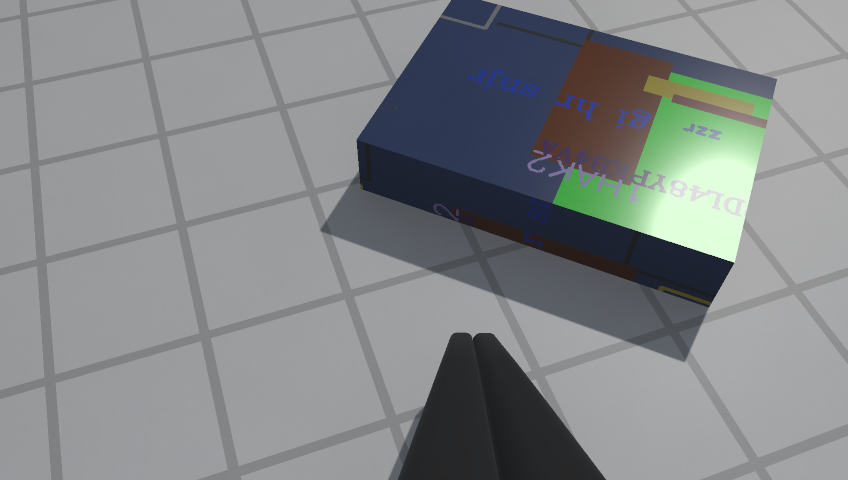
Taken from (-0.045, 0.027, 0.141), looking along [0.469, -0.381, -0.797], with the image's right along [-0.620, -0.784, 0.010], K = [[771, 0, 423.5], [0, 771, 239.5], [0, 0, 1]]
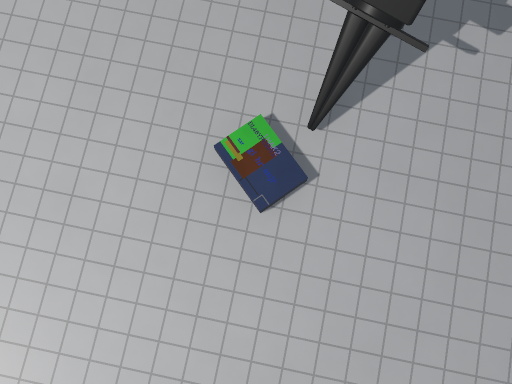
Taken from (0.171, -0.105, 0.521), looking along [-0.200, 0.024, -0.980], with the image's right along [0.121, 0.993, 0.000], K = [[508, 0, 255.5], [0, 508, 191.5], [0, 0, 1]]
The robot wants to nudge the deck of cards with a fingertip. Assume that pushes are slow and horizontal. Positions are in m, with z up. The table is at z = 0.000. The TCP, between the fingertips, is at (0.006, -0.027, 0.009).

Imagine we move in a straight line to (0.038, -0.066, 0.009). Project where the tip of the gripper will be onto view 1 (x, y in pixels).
(513, 161)

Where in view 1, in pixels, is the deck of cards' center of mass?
(569, 133)

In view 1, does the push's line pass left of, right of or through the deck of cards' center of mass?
Left of it

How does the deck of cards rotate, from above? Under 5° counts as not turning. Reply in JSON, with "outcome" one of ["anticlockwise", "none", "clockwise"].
{"outcome": "clockwise"}
